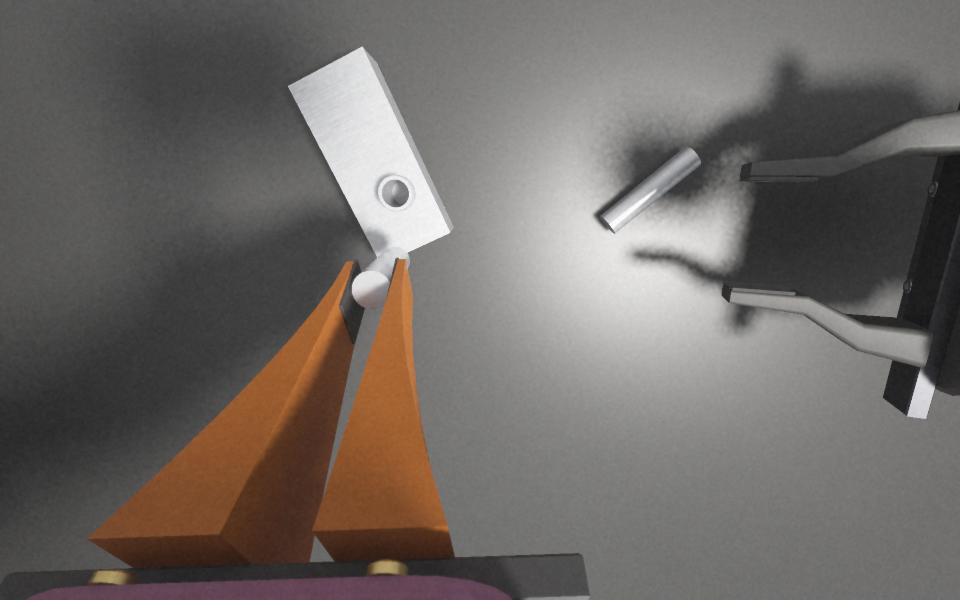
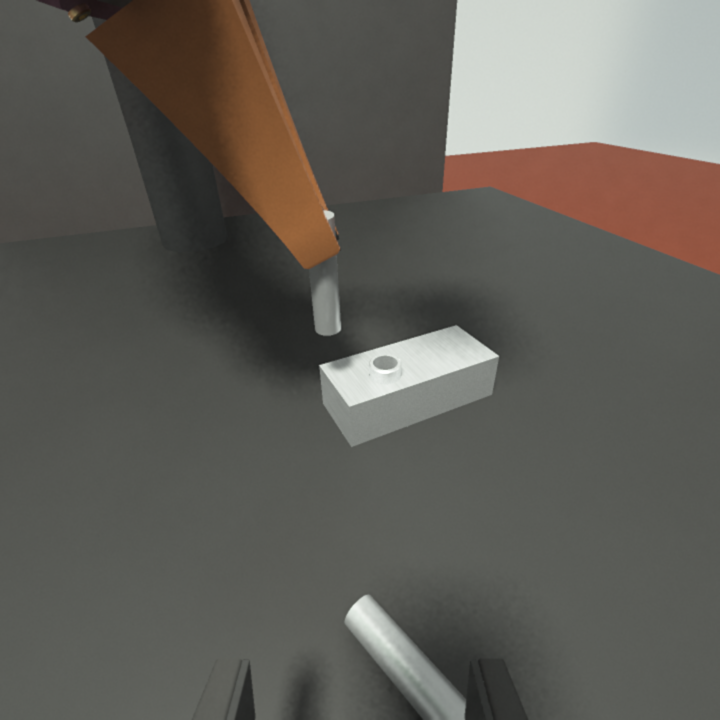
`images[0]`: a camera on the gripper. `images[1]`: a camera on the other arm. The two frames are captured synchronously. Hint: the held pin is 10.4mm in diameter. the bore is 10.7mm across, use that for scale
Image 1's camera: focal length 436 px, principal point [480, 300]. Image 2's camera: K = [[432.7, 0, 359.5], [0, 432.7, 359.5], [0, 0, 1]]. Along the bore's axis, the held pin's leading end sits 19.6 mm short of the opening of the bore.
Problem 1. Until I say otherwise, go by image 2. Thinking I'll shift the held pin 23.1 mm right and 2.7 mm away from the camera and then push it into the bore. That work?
No. Swing the held pin's tail end 3° away from the camera, pivoting on its tip. Then make that move, and guide it straight in.
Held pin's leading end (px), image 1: [395, 260]
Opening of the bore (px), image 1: [395, 193]
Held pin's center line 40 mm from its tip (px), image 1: [375, 285]
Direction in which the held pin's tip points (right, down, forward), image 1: [-0.05, -0.26, 0.96]
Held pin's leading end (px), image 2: [328, 328]
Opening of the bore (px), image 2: [385, 362]
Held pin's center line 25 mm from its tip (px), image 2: [323, 270]
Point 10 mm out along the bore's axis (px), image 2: [385, 342]
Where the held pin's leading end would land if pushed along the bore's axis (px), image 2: [331, 368]
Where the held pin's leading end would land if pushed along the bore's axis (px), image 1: [404, 252]
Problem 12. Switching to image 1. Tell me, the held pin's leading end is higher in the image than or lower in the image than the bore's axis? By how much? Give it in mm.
Lower, 23.1 mm
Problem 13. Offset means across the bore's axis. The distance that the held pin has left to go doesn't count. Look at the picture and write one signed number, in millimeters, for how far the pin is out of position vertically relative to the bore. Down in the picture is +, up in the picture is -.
+23.1 mm
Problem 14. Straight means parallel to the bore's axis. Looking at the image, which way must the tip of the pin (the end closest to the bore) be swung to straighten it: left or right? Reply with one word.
right
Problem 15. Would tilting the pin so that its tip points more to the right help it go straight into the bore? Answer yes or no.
yes
